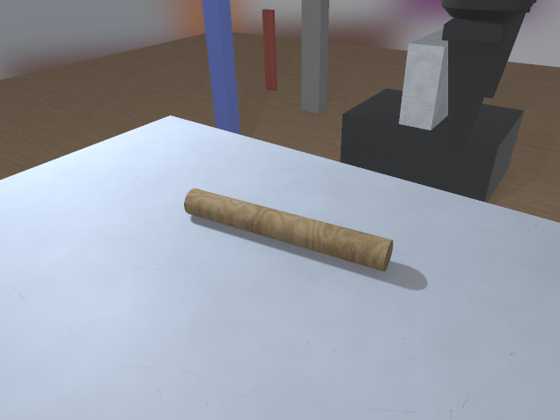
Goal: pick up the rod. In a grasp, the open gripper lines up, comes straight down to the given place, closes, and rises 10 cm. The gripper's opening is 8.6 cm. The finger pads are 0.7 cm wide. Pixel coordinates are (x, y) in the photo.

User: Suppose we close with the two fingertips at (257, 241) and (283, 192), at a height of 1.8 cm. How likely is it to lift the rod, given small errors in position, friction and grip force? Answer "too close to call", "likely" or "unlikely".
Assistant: too close to call
